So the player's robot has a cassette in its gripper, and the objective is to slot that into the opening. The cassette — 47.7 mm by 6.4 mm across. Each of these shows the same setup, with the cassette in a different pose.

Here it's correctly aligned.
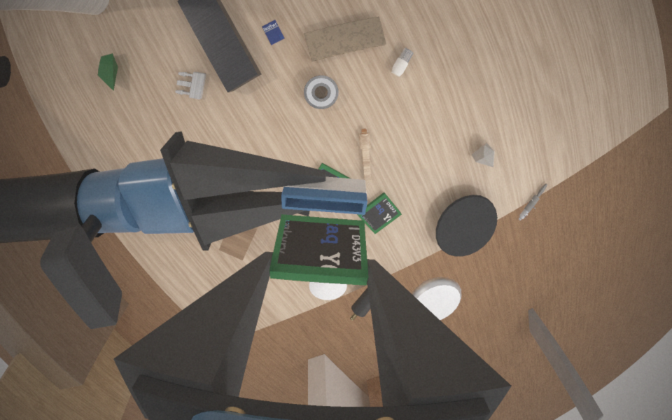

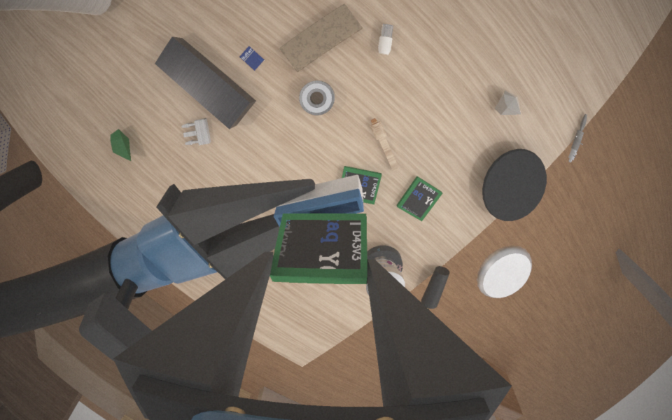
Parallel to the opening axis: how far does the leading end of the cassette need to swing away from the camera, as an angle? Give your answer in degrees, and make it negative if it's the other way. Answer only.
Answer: 7.1
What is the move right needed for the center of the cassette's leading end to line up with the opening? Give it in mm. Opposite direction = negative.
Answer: -3.9
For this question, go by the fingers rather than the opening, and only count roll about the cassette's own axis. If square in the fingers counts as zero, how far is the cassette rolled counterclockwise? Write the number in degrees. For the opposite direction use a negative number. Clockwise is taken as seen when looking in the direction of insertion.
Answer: 8.0
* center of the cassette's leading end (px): [324, 217]
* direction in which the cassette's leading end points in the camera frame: [0.05, -0.73, 0.68]

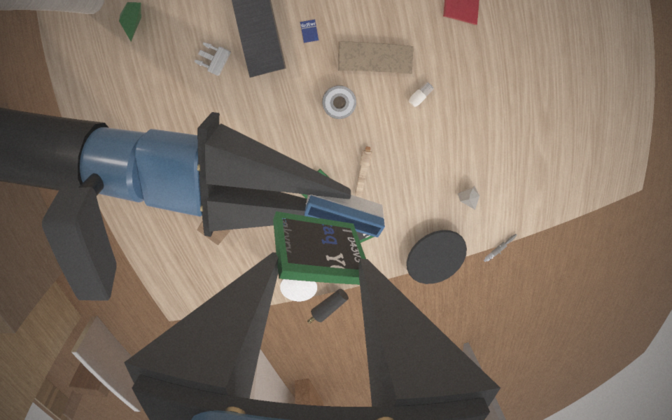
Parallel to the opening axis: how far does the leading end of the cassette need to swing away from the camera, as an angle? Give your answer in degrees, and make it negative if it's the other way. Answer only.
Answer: 0.5
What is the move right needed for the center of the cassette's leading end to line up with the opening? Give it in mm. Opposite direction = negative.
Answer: 18.5
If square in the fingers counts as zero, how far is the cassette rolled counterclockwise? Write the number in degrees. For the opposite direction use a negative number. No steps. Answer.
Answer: -17.3
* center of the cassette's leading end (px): [314, 221]
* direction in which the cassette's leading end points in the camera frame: [-0.21, -0.64, 0.74]

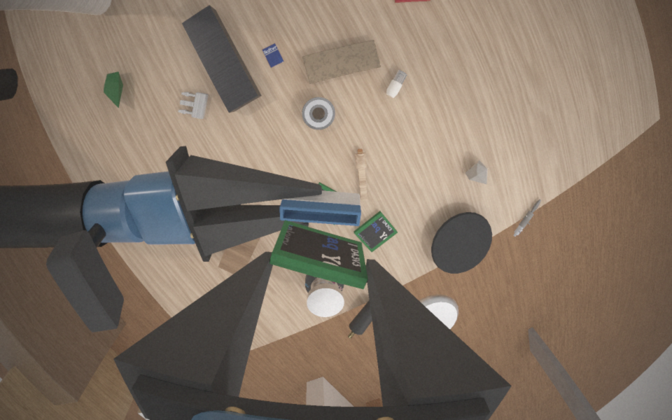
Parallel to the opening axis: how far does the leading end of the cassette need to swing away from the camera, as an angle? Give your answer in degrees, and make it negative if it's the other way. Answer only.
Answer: -15.5
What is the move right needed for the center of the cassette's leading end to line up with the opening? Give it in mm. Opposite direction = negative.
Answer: -2.3
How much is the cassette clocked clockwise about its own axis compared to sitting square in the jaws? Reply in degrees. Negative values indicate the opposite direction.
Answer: 12.9
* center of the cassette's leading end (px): [322, 235]
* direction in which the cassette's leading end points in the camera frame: [0.00, -0.34, 0.94]

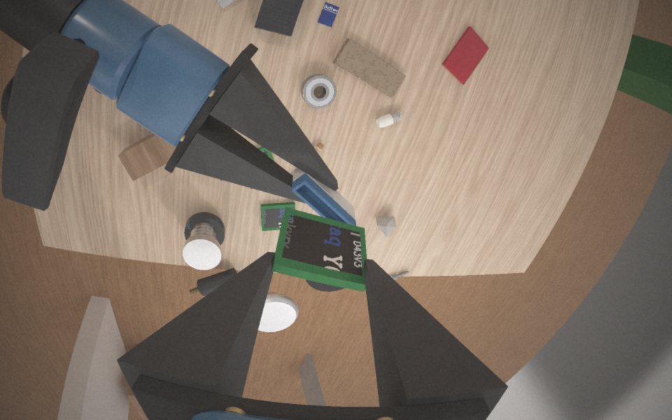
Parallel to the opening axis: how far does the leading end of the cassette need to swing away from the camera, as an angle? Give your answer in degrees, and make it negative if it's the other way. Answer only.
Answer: 0.2
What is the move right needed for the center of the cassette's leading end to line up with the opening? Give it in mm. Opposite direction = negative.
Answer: 1.1
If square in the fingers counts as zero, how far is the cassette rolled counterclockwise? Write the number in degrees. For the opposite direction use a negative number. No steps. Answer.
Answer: -14.2
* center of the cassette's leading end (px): [324, 221]
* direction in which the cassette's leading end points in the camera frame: [0.02, -0.64, 0.77]
